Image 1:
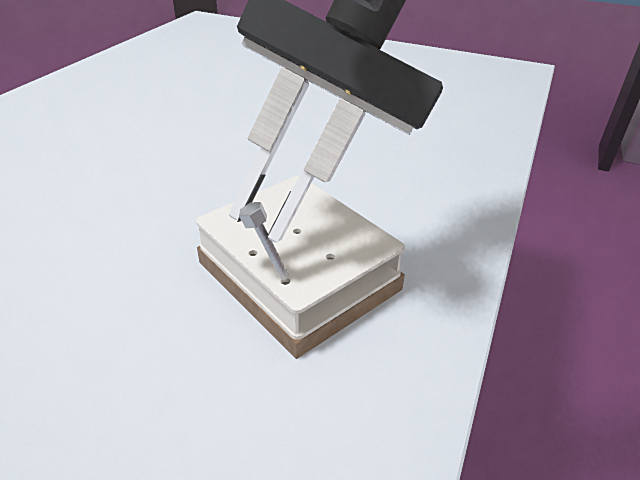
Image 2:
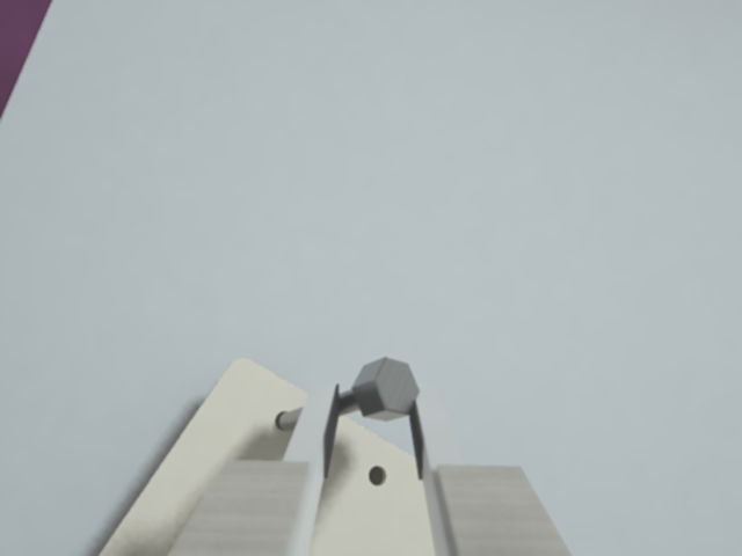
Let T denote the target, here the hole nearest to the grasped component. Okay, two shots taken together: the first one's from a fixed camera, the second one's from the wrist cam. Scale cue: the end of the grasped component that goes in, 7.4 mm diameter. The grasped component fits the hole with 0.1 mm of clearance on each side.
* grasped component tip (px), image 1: (284,276)
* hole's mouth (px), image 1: (285,281)
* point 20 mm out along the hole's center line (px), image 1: (284,261)
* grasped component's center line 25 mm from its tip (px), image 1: (271,251)
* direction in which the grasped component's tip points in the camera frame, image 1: [0.34, 0.78, 0.53]
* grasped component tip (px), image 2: (288,421)
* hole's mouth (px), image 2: (284,420)
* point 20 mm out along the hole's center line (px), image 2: (292,413)
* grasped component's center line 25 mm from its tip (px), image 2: (324,409)
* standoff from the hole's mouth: 4.0 mm
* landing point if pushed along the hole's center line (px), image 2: (286,423)
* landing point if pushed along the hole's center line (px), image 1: (284,280)
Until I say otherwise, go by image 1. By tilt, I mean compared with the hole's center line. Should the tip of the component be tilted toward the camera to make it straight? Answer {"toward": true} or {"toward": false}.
{"toward": false}
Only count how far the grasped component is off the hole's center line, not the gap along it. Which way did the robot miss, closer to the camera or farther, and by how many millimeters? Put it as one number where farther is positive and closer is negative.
+1.2 mm
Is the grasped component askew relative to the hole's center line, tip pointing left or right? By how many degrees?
21 degrees right
